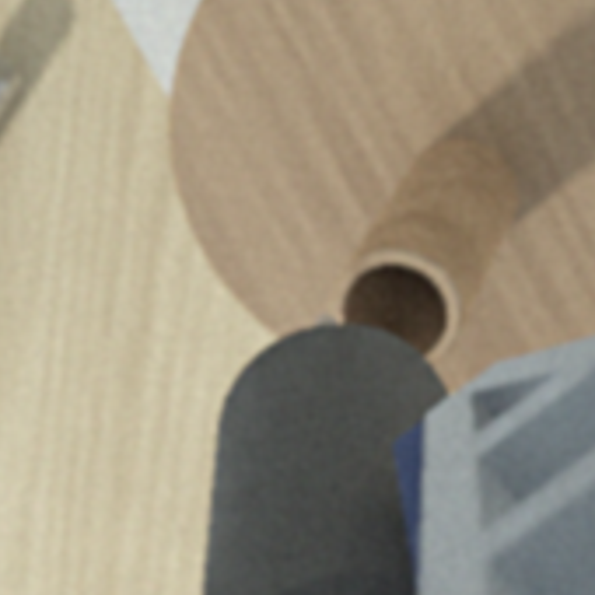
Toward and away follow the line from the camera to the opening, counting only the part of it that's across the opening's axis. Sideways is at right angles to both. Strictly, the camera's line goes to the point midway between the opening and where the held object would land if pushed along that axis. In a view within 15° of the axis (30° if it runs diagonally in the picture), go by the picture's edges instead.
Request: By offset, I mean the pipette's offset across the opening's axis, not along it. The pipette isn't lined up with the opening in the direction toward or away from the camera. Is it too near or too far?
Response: Too near
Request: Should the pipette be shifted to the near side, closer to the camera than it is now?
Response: No
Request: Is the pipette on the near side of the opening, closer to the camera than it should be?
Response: Yes
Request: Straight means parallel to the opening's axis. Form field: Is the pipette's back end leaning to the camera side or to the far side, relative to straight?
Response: The back end leans 13.0° to the camera side.
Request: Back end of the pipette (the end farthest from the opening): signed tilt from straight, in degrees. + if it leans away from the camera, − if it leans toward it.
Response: -13.0°
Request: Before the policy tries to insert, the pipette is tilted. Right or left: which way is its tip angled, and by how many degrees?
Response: Left, 8.5 degrees
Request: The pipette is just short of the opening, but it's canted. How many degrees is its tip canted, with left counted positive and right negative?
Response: +8.5°
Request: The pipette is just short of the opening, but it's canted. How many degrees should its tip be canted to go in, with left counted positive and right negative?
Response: -8.5°
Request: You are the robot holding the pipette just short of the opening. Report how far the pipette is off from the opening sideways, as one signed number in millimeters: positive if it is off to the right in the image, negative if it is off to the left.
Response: -5 mm
